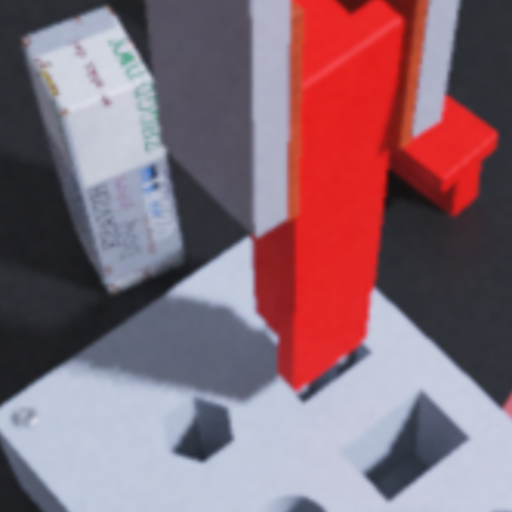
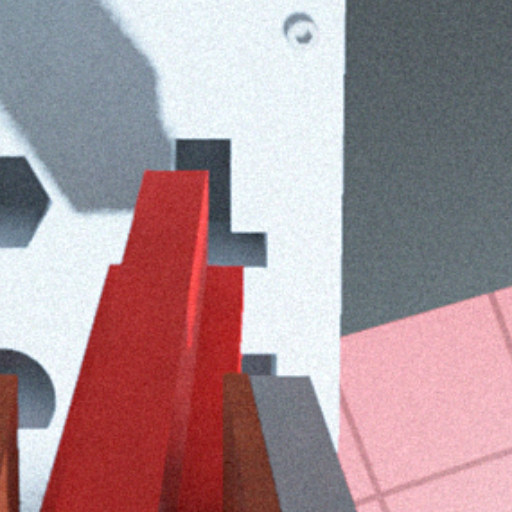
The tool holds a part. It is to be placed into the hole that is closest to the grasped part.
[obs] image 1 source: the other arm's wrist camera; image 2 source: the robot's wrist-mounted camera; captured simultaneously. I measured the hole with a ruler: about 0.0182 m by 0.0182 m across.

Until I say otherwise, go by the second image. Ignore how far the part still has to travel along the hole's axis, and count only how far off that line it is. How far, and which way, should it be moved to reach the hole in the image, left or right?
3.1 mm right
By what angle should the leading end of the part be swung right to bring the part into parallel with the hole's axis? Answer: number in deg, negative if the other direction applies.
-2
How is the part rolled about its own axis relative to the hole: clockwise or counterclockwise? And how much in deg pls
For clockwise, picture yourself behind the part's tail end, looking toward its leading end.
0°
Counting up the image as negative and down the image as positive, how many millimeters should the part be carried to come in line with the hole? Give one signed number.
-1.8 mm
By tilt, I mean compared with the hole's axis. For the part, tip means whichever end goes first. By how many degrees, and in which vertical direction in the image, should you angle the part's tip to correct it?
6° down
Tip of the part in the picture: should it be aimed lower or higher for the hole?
lower
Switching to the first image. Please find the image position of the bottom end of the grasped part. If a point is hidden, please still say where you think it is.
(300, 333)
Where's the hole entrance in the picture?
(309, 348)
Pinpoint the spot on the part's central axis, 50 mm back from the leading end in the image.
(302, 188)
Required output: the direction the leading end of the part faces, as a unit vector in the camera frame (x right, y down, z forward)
[-0.04, 0.33, 0.94]
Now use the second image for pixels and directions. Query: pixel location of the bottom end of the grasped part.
(176, 234)
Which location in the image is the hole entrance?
(201, 203)
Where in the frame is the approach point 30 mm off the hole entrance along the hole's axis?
(198, 259)
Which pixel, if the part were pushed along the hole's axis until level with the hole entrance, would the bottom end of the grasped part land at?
(178, 215)
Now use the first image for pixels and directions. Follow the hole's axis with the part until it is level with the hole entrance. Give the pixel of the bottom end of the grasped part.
(302, 363)
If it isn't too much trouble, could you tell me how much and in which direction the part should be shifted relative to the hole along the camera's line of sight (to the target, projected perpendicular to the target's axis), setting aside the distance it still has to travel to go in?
3.3 mm away from the camera
